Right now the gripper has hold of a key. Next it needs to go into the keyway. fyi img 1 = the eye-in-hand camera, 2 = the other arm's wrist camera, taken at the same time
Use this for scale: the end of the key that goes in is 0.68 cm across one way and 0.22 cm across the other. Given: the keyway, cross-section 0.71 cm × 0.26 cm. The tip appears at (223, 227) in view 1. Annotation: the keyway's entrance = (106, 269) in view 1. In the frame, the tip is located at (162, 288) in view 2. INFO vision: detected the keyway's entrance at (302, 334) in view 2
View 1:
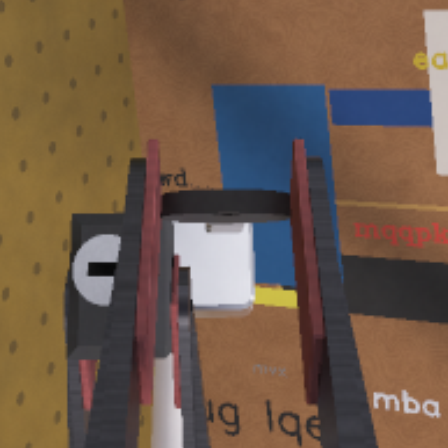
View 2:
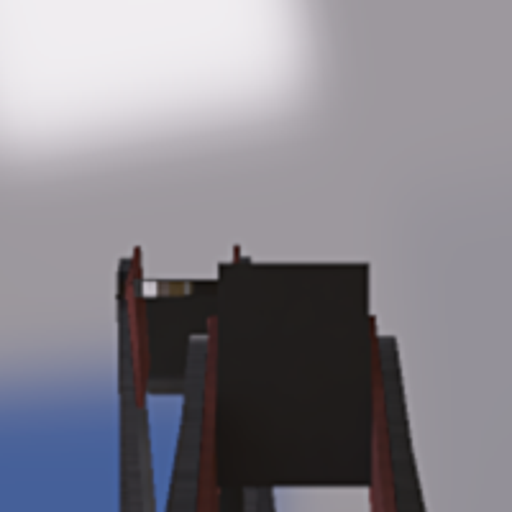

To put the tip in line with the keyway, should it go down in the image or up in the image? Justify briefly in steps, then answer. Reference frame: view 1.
Tip at (223, 227), keyway at (106, 269)
Gap along the axis ≈ 3.7 mm
Pushed straight in, it lands at (223, 228)
Its miss has a component of 40.5 px up in the image
Scale that way ≈ 5.48 px/mm
Offset = 40.5 / 5.48 = 7.4 mm
Answer: down

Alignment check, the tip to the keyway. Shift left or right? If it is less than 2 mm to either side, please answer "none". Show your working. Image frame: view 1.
Tip at (223, 227), keyway at (106, 269)
Gap along the axis ≈ 3.7 mm
Pushed straight in, it lands at (223, 228)
Its miss has a component of 115.9 px right
Scale that way ≈ 5.24 px/mm
Offset = 115.9 / 5.24 = 22.1 mm
Answer: left

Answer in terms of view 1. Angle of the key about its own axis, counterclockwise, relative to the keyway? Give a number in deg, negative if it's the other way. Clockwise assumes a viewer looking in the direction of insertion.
0
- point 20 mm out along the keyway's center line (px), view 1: (93, 265)
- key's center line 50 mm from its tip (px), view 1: (226, 201)
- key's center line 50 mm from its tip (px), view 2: (186, 287)
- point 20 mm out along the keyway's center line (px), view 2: (299, 329)
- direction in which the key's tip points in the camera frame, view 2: [0.01, -0.14, -0.99]
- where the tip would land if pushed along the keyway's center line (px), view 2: (160, 288)

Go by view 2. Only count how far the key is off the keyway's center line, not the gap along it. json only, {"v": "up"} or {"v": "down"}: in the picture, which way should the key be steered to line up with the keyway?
{"v": "down"}

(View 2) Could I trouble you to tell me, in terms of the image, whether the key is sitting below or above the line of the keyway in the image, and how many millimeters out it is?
Above, 7.1 mm
